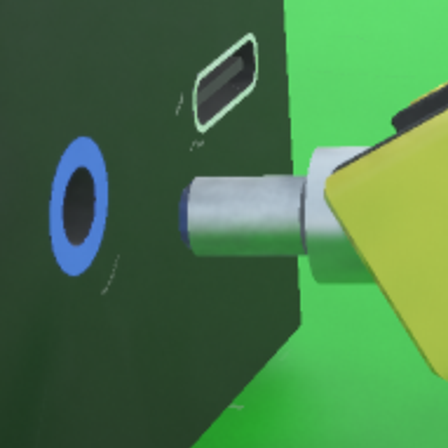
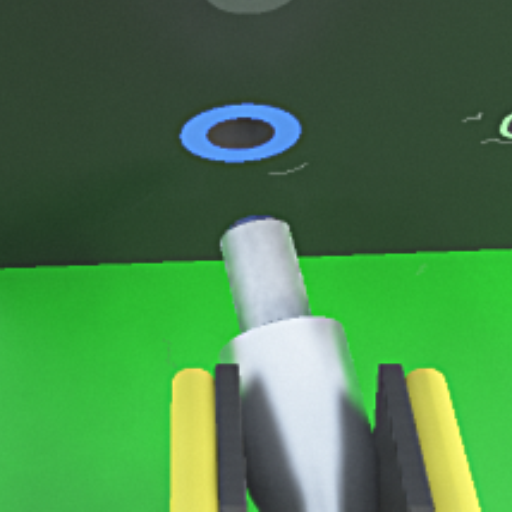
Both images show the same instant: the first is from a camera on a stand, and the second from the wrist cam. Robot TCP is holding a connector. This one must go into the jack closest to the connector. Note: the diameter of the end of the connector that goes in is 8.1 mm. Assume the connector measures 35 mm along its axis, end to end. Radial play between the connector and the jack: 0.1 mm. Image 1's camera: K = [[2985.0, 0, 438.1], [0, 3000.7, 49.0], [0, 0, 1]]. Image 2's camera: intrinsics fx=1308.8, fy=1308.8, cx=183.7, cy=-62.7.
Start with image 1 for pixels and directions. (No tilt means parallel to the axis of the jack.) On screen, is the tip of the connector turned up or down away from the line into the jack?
down

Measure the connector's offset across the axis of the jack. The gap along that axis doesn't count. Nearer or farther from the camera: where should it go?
nearer

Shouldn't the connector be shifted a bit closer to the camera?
Yes

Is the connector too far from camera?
Yes

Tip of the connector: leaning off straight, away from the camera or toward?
Toward

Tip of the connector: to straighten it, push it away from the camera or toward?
Away

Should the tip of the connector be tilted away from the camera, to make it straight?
Yes
